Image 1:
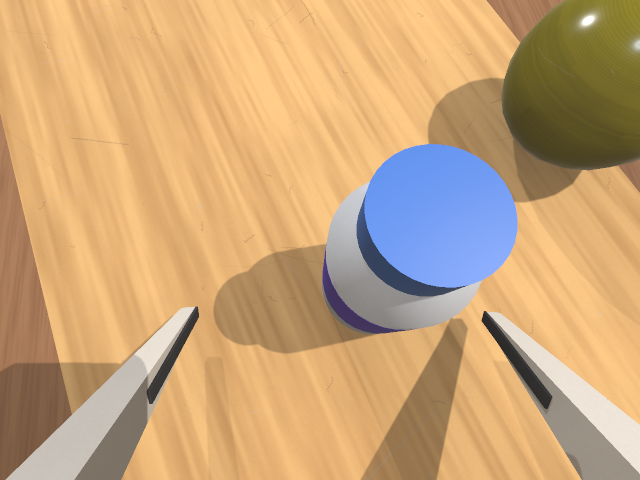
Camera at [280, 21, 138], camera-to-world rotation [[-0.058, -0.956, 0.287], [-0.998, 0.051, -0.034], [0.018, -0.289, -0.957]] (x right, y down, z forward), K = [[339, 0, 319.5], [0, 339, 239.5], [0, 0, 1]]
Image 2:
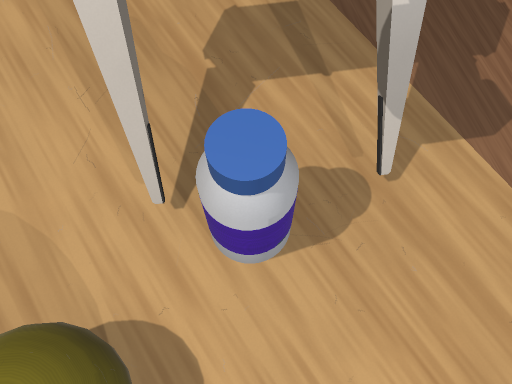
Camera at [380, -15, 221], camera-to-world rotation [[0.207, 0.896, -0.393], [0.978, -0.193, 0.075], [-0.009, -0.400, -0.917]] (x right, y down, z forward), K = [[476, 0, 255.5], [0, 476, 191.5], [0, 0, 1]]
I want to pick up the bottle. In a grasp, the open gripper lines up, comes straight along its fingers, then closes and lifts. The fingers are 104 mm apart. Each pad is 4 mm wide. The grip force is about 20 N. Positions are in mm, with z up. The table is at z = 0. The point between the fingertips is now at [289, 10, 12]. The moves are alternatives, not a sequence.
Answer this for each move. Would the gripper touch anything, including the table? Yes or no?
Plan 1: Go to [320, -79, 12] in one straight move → Yes
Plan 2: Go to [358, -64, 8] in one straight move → Yes
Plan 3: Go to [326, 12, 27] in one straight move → No
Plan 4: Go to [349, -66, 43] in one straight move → Yes
